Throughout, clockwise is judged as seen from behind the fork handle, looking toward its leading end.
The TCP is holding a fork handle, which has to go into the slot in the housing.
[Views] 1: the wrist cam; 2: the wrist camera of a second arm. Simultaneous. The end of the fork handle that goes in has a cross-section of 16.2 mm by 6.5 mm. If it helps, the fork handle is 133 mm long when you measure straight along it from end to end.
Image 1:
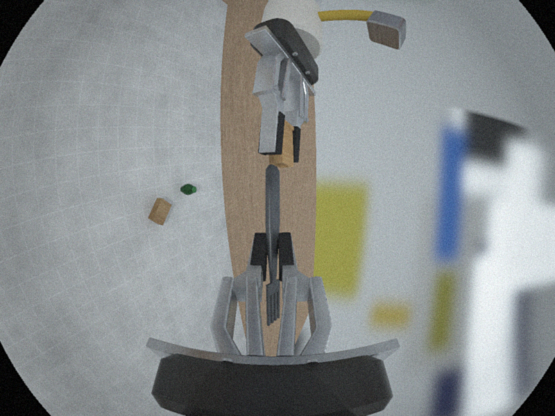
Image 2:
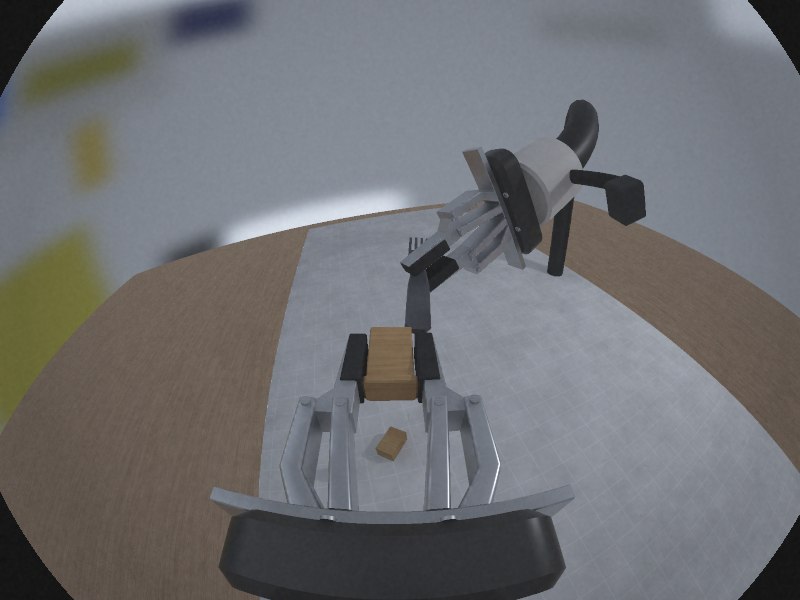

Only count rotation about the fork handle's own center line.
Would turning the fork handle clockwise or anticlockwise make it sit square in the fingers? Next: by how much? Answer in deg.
30° clockwise
